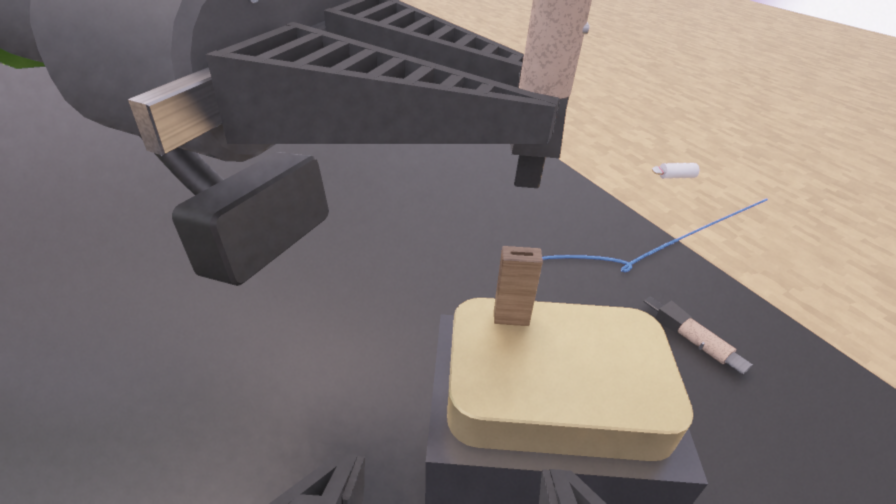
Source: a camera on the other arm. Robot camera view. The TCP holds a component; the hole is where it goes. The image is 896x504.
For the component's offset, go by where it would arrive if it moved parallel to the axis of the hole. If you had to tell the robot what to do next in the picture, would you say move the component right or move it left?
I'd say move it right.

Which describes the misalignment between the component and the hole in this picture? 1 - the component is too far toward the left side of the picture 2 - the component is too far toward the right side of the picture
1

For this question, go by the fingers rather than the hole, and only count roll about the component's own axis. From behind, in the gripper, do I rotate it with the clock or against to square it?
with

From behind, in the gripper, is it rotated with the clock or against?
against

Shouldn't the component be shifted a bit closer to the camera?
No

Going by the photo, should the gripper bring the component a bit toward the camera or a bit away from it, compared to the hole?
A bit away from the camera, 7.4 mm.

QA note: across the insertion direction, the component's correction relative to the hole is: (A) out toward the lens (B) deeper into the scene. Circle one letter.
B

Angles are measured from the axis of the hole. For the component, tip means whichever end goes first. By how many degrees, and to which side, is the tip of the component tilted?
1.5° to the left
